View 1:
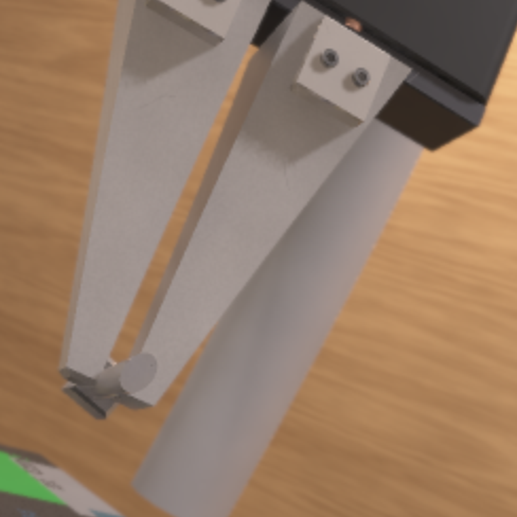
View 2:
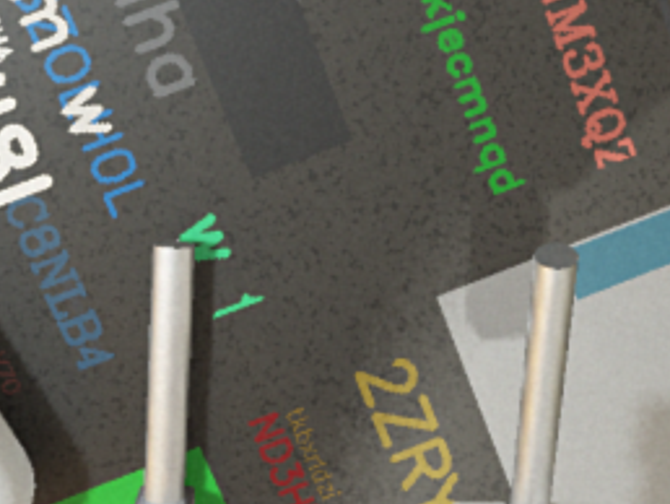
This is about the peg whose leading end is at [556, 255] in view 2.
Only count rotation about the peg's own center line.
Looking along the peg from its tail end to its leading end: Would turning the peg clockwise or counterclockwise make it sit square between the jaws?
clockwise
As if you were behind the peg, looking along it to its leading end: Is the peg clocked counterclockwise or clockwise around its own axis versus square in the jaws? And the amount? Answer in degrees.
counterclockwise, 17°
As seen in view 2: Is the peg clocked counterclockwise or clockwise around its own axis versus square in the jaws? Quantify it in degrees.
clockwise, 17°
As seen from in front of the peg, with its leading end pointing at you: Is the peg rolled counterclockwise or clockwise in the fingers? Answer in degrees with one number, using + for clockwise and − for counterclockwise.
17
